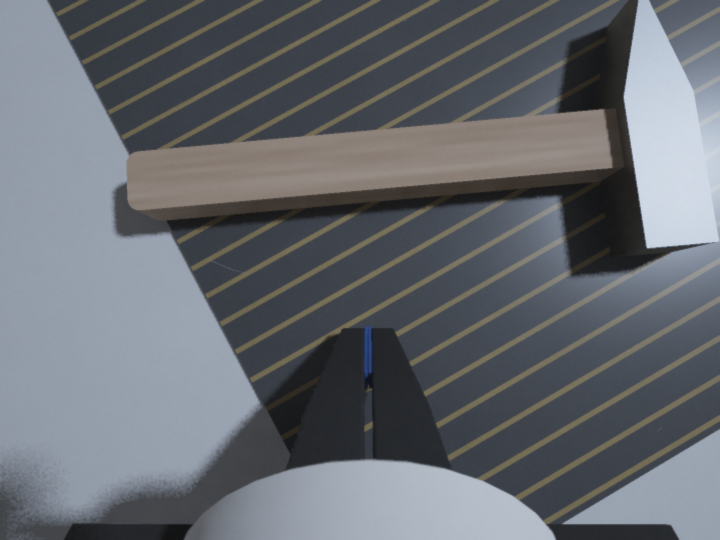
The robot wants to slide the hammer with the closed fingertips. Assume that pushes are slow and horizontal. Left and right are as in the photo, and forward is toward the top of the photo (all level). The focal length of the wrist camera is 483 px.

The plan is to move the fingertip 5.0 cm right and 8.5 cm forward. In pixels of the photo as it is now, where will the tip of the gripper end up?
[510, 88]

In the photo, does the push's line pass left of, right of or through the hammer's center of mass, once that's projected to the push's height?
Left of it

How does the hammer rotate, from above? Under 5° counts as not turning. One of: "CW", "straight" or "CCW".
CW
